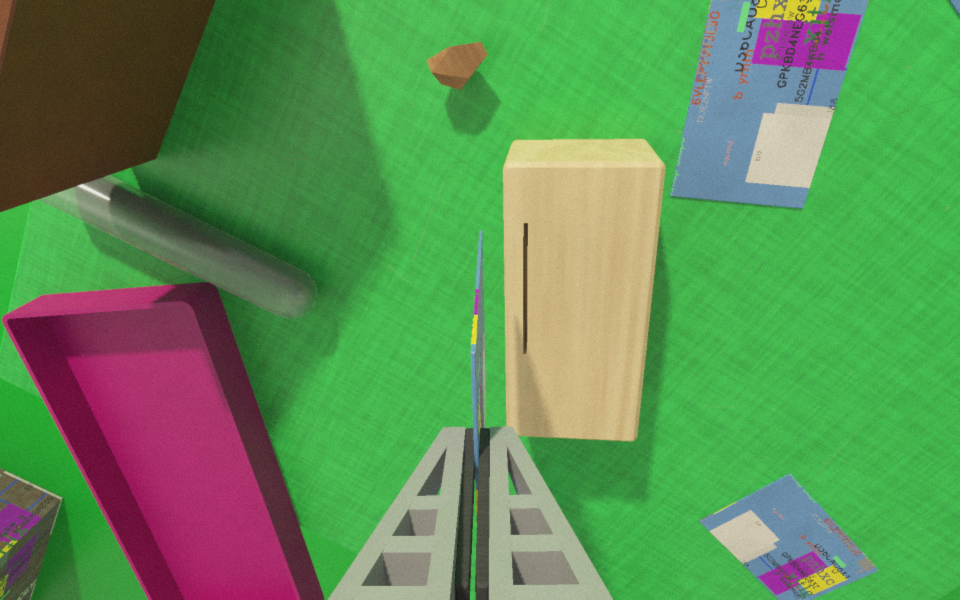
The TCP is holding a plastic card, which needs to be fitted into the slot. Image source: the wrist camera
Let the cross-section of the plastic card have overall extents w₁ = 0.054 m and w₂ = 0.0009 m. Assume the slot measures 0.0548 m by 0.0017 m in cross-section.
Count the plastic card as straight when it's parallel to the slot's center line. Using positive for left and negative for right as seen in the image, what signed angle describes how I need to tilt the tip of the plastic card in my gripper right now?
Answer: -5°
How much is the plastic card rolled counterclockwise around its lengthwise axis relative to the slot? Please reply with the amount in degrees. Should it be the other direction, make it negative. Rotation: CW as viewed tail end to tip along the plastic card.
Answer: 0
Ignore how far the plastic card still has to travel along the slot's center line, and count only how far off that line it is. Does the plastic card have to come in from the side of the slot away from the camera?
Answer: No
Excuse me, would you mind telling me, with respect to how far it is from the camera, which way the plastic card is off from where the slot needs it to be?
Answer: Too near the camera
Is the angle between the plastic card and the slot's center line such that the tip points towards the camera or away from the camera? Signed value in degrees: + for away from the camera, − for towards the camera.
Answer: 4
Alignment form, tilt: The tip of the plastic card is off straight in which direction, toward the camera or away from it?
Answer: The tip is off straight by 4° away from the camera.
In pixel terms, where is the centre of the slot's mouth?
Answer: (525, 291)
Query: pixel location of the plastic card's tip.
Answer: (482, 308)
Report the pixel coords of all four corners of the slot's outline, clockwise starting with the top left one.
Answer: (523, 224), (527, 224), (527, 352), (523, 352)
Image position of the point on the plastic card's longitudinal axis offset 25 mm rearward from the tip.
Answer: (481, 340)
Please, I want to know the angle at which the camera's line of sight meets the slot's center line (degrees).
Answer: 25
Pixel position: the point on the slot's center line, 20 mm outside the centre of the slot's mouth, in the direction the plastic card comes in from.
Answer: (522, 315)
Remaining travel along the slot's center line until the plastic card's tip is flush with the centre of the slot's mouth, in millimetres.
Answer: 27.6 mm
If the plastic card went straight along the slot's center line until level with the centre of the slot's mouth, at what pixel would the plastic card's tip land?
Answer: (490, 276)
